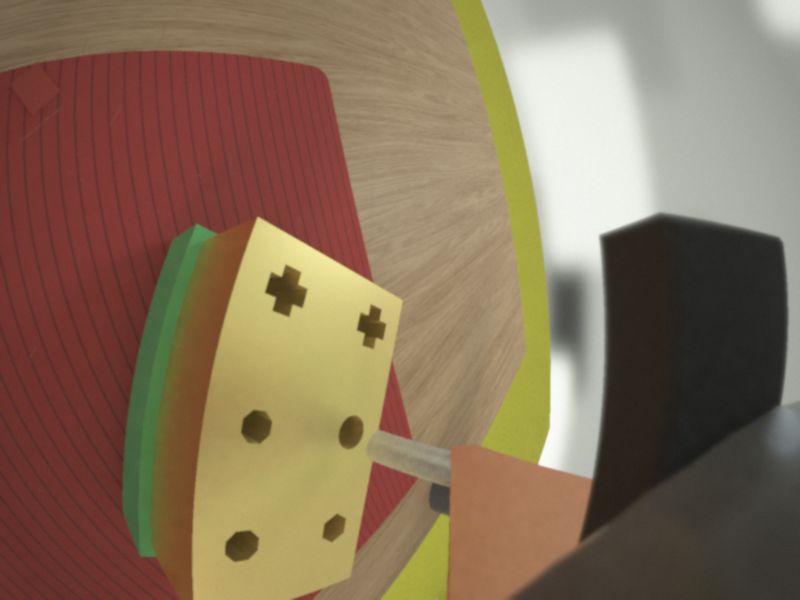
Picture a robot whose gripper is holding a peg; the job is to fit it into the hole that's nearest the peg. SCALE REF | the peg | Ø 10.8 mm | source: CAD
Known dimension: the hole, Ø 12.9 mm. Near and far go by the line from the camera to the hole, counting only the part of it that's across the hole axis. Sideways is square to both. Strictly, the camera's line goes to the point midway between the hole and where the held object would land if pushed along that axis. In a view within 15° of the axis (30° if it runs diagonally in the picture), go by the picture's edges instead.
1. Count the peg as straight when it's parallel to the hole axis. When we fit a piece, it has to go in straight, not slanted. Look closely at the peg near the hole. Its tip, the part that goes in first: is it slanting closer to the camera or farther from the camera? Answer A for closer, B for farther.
A
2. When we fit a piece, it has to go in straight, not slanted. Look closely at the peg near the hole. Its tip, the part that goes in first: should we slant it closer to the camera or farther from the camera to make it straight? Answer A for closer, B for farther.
B
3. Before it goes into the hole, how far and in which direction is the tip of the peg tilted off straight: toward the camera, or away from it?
5° toward the camera
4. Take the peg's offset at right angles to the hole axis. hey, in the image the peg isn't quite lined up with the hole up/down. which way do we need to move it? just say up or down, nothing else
up
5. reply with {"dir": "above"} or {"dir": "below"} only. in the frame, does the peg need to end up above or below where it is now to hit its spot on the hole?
{"dir": "above"}
